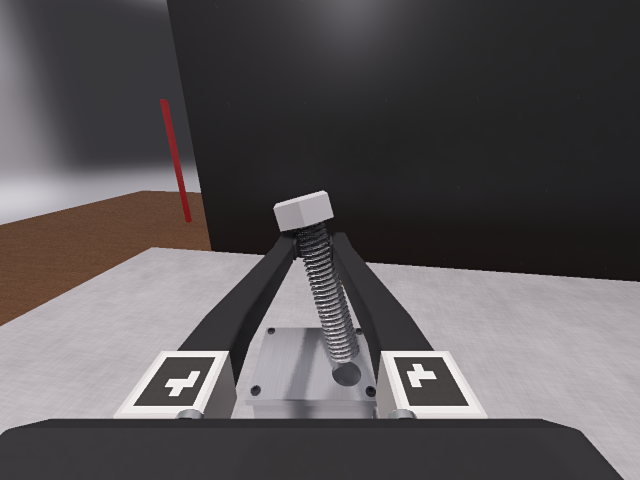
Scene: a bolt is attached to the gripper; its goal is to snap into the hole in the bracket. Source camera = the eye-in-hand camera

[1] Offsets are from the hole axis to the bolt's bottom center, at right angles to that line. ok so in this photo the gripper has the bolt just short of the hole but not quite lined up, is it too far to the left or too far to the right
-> too far to the left
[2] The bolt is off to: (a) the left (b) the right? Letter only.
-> a
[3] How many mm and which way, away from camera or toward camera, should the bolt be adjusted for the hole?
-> 1.7 mm away from the camera.
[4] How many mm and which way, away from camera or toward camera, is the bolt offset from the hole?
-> 1.7 mm toward the camera.
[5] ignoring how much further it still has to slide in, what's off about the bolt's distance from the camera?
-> it's too close
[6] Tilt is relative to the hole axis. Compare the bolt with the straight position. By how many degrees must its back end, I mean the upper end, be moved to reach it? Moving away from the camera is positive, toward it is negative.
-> -10°
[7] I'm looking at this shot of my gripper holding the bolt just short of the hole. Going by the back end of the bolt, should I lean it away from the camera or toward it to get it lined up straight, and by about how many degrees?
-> Toward the camera, 10°
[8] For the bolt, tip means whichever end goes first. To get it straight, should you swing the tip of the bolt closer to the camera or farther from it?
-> farther
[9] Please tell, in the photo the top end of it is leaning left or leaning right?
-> left
